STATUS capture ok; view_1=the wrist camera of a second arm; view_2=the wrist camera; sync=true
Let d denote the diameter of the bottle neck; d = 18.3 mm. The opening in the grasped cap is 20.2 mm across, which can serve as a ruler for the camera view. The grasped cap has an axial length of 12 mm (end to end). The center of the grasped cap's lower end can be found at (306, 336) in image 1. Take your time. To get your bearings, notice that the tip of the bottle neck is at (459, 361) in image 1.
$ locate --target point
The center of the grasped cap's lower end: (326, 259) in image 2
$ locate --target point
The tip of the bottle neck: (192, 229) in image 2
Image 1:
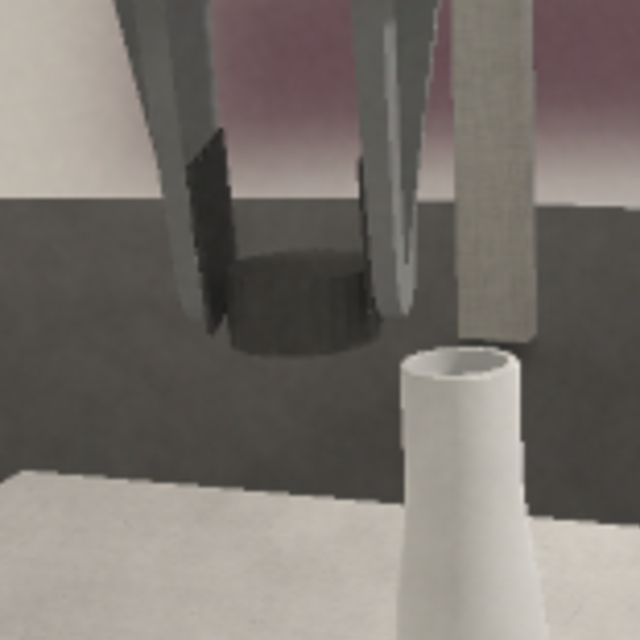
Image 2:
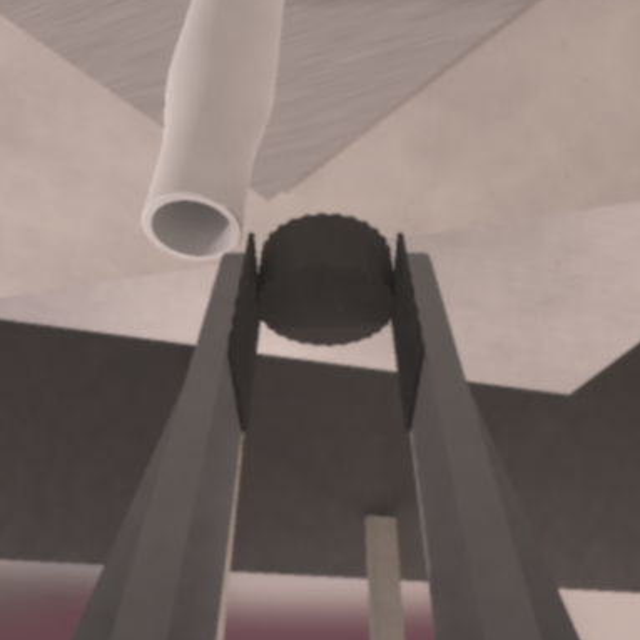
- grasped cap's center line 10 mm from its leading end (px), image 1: (303, 274)
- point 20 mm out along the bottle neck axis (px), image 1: (455, 232)
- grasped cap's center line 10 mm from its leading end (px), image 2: (325, 302)
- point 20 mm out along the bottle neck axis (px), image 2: (173, 319)
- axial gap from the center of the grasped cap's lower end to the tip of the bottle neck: 3.1 mm
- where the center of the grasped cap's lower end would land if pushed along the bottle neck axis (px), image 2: (326, 246)
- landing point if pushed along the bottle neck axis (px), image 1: (307, 356)

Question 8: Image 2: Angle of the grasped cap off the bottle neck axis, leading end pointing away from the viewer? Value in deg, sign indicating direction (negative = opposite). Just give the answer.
0

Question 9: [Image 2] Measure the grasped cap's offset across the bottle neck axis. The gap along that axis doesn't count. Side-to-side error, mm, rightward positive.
25.1 mm

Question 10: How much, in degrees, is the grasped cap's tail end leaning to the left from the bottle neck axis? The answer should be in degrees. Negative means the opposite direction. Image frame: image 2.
0

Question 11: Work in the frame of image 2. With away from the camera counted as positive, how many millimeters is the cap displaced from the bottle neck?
0.8 mm

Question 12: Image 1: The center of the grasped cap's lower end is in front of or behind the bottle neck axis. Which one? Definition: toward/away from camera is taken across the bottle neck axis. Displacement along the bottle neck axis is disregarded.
behind

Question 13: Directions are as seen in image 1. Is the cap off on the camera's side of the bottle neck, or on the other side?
the other side
